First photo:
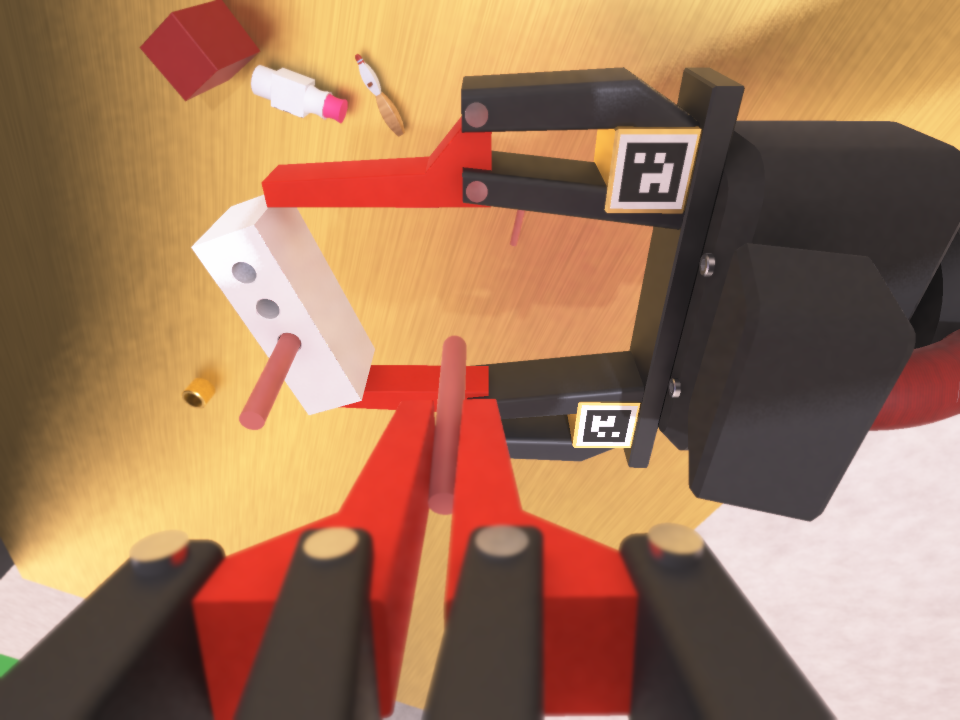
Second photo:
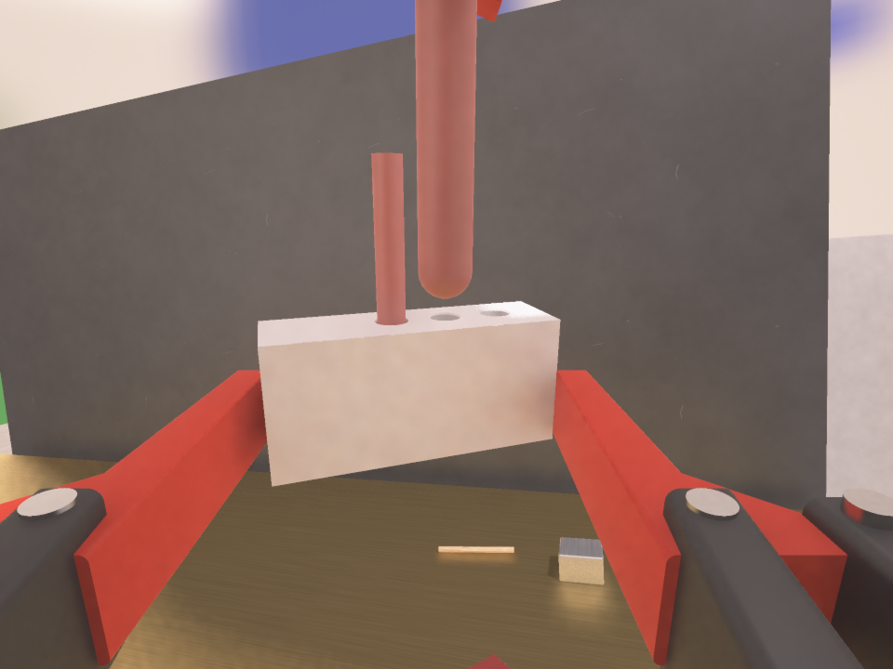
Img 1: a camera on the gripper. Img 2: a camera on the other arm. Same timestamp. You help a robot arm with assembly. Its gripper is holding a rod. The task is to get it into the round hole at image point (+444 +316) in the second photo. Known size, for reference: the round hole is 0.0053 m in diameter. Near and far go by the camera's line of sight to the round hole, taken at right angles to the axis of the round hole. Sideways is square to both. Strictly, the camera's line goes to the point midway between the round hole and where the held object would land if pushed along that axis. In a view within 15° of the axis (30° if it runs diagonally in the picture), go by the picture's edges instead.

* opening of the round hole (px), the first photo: [267, 309]
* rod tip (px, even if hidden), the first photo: [455, 340]
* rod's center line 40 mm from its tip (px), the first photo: [445, 490]
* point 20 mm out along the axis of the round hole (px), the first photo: [236, 361]
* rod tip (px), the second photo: [445, 297]
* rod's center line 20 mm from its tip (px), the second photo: [445, 55]
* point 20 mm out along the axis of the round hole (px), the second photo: [445, 200]
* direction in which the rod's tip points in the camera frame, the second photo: [0.00, 0.96, 0.28]
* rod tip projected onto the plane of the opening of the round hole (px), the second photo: [444, 424]
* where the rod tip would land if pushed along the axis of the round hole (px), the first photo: [456, 308]
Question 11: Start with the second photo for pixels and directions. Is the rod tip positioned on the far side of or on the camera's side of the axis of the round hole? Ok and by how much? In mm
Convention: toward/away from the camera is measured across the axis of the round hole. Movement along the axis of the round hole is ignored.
camera's side, 42.9 mm
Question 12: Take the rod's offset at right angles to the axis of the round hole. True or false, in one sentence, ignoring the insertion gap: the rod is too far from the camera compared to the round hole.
False, it is not too far from the camera.
